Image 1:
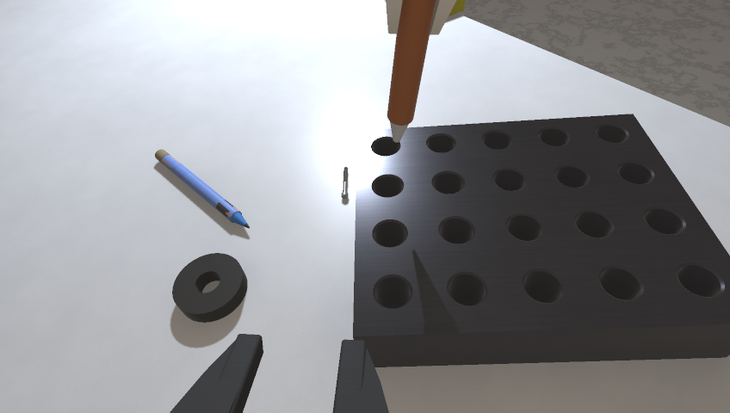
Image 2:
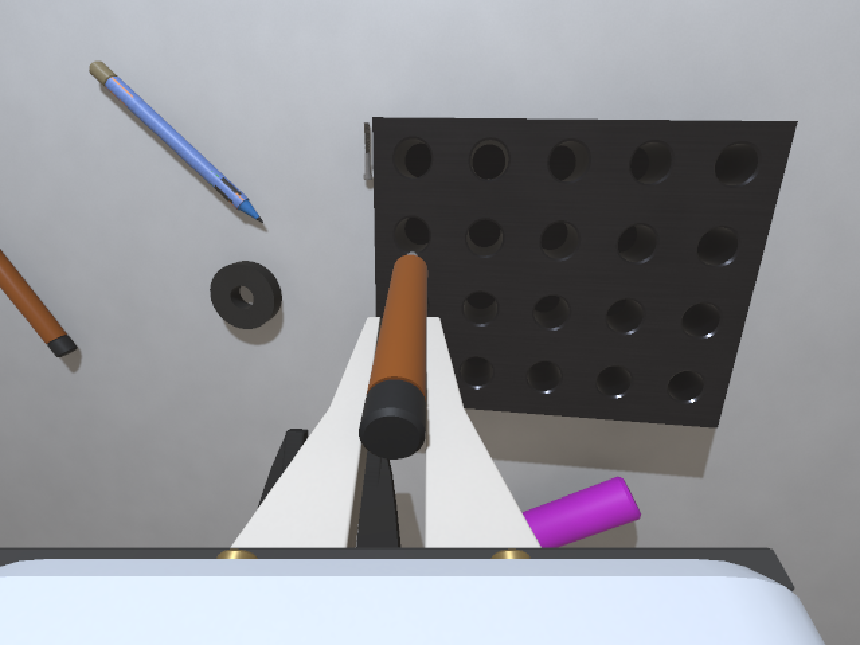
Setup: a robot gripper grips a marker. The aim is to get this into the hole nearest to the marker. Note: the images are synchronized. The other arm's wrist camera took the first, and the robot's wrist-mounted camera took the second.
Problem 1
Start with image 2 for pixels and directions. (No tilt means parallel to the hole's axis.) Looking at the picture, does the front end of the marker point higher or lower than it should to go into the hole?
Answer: higher
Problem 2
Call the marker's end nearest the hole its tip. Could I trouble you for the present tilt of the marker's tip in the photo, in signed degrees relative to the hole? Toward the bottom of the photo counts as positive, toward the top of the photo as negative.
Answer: -9°
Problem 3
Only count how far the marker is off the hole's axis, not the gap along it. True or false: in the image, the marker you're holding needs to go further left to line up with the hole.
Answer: True
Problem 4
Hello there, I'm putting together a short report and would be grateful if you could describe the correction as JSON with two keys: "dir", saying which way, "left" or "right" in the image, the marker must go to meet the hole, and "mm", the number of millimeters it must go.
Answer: {"dir": "left", "mm": 5.0}
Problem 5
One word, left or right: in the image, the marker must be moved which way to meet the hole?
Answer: left
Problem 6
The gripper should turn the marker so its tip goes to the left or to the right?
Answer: So the tip goes to the right.
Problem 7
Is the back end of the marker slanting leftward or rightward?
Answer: It slants rightward.
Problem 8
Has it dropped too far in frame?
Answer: Yes
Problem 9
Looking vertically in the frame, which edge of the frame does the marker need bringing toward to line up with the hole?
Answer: The top edge
